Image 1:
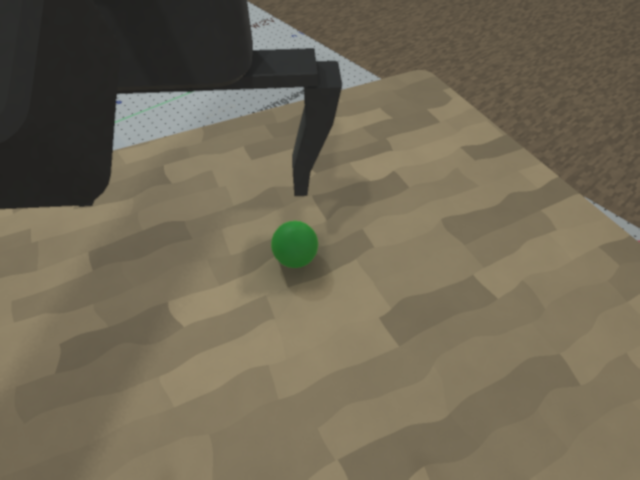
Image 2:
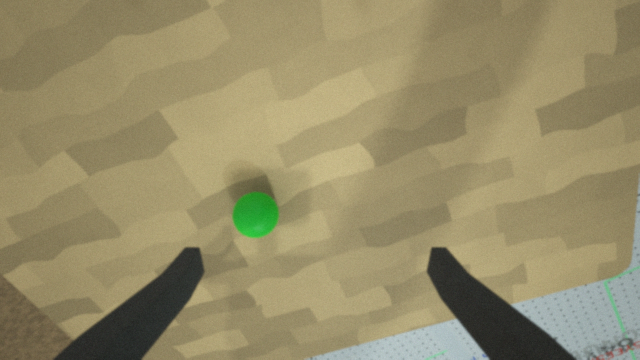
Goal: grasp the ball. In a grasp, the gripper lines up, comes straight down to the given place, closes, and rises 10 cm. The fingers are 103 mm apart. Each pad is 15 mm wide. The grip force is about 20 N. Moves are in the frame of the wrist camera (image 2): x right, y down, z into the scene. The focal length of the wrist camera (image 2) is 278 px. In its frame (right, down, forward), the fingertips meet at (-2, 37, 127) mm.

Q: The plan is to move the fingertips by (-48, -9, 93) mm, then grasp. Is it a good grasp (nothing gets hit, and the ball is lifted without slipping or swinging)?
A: Yes

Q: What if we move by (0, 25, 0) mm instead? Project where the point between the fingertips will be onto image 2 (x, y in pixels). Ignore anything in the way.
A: (316, 314)

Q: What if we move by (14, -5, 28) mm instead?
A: (342, 237)

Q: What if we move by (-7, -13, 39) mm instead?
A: (304, 219)

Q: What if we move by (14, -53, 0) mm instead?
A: (346, 144)

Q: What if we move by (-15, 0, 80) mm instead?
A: (298, 229)

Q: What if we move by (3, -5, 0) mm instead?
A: (322, 248)

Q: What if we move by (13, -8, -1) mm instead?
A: (345, 242)

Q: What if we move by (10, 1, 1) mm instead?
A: (338, 261)
